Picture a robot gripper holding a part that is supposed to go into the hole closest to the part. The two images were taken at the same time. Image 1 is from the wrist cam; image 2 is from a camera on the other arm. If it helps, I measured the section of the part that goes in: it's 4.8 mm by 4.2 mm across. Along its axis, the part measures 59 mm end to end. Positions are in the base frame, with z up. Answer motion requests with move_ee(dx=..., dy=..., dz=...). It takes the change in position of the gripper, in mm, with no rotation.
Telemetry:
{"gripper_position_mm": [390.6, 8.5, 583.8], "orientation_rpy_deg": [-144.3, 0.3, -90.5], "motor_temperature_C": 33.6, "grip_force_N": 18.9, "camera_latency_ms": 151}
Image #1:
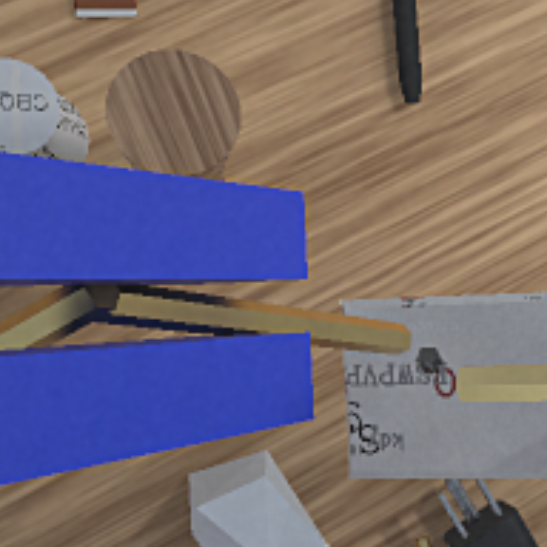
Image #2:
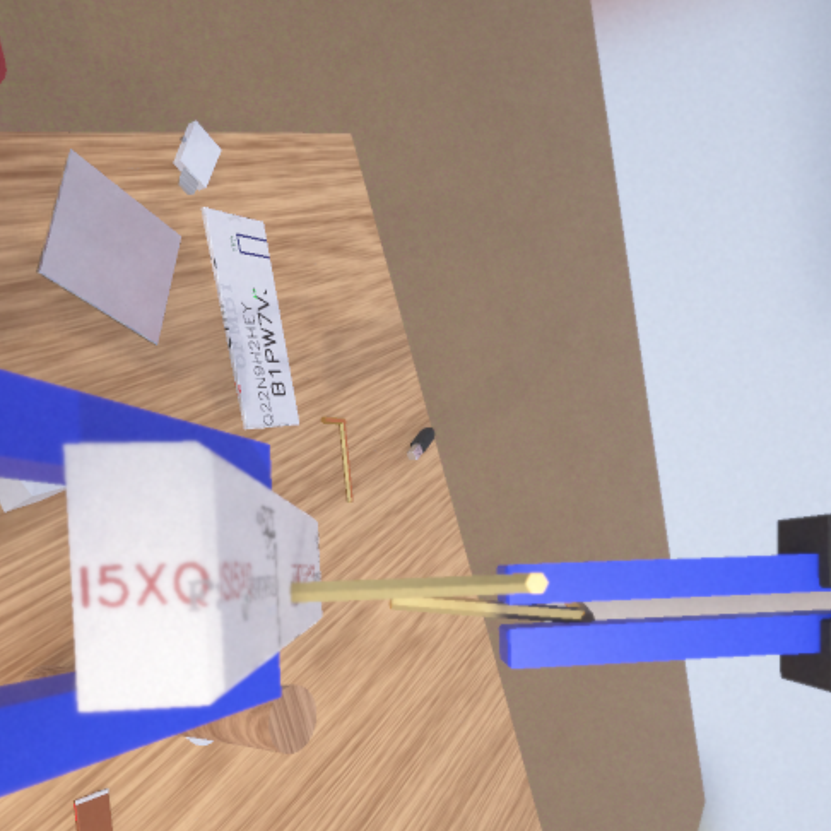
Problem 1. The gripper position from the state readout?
[390.6, 8.5, 583.8]
